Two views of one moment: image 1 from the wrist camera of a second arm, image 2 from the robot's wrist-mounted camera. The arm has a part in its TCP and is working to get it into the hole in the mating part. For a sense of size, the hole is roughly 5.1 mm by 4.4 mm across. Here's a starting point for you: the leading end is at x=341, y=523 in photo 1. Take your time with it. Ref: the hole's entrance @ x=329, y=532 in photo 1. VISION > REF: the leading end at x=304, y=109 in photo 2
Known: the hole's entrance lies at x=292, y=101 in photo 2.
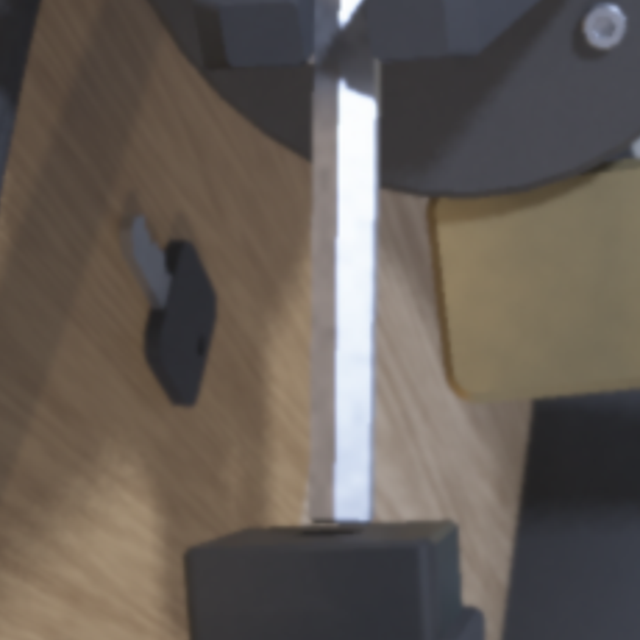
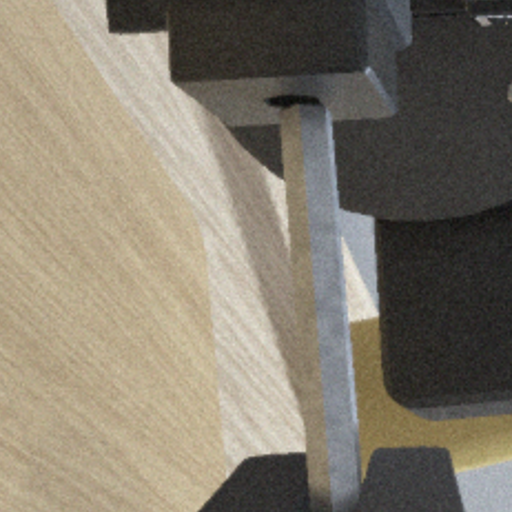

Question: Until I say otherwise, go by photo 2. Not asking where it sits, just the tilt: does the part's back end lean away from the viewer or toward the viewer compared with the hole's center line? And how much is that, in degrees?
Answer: Toward, 5°
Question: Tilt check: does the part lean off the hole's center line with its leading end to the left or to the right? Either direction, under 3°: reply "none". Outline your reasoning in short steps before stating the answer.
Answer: Leading end at x=304, y=109
30 mm back along its center line: x=335, y=473
If it were straight, that would be at x=318, y=473
The difference has a component of 16.4 px to the right
At about 12.71 px/mm, that's 16.4 / 12.71 = 1.3 mm
Its back end leans asin(1.3 / 30) = 2° that way, so its leading end points to the left
=> none
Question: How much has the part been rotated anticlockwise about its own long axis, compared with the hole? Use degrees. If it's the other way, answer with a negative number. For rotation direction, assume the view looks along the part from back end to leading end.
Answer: 0
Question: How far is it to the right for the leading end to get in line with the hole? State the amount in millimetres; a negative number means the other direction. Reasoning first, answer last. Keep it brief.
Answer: Leading end at x=304, y=109, hole at x=292, y=101
Gap along the axis ≈ 0.6 mm
Pushed straight in, it lands at x=304, y=102
Its miss has a component of 12.4 px to the right
Scale that way ≈ 12.3 px/mm
Offset = 12.4 / 12.3 = 1.0 mm
=> -1.0
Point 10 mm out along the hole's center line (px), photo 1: x=319, y=378
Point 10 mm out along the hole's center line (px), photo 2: x=296, y=221
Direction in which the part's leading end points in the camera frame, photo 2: [-0.11, -0.98, 0.16]
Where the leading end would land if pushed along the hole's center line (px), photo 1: x=342, y=532
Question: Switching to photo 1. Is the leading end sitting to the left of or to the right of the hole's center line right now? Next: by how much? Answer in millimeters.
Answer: Right, 0.8 mm
